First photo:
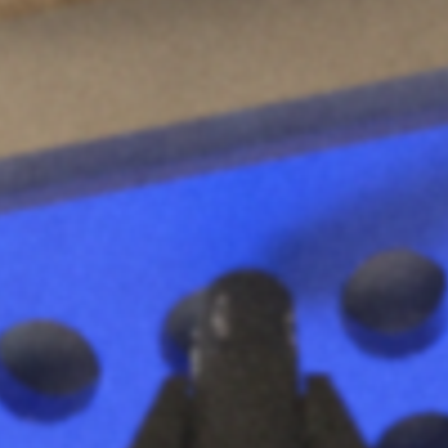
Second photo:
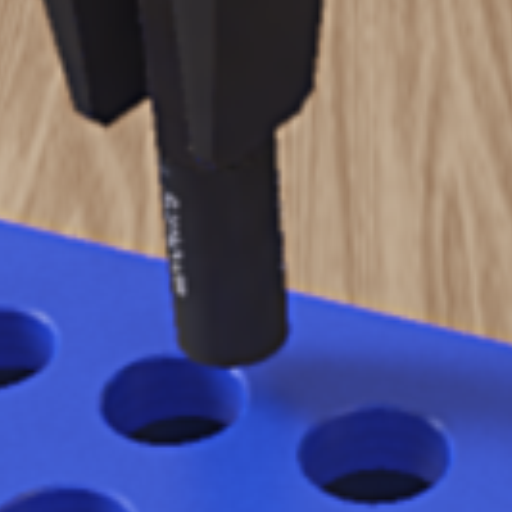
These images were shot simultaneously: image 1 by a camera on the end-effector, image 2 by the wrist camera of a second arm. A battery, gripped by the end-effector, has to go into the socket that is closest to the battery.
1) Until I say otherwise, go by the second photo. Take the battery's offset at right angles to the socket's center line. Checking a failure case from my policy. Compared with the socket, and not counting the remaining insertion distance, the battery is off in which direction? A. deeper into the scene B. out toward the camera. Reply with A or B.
A
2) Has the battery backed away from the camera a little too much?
Yes
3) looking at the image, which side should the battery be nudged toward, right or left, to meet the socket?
left
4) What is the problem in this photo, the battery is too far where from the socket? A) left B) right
B
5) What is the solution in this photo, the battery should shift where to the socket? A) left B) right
A
